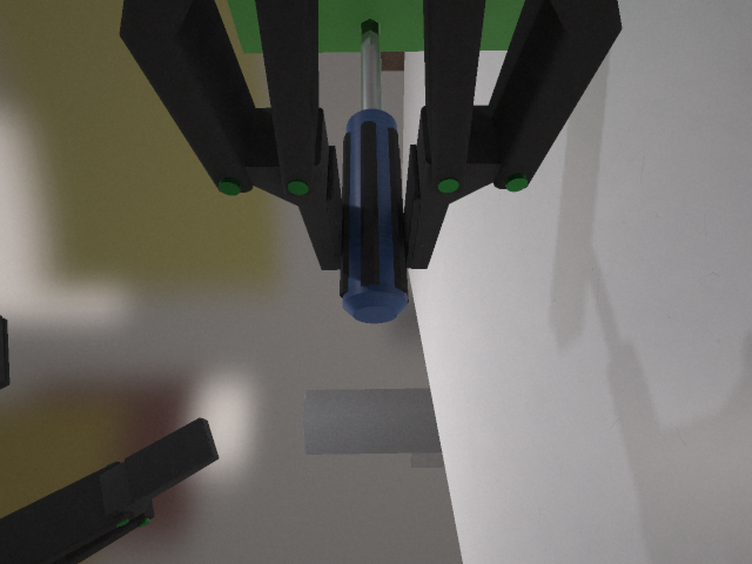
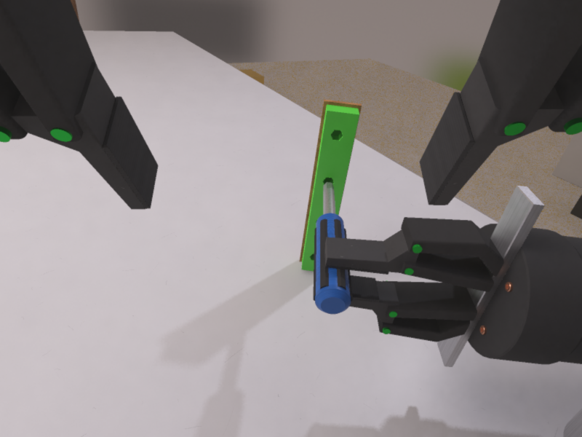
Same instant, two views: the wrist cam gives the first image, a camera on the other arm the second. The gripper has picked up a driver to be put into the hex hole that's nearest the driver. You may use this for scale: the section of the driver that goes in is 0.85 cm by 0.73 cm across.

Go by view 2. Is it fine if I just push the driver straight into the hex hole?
Yes. It's lined up and straight, so push it straight in.
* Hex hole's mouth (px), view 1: [370, 29]
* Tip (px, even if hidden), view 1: [370, 39]
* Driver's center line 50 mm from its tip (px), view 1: [371, 124]
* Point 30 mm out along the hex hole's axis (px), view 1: [370, 75]
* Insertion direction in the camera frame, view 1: [-0.01, -0.89, 0.45]
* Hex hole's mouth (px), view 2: [328, 182]
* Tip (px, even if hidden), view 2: [328, 186]
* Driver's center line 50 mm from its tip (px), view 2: [329, 222]
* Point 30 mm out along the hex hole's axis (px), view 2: [328, 201]
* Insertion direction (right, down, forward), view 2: [0.07, -0.56, 0.83]
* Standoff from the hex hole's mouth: 6.8 mm
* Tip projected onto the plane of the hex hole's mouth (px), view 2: [328, 182]
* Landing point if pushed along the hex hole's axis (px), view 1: [370, 29]
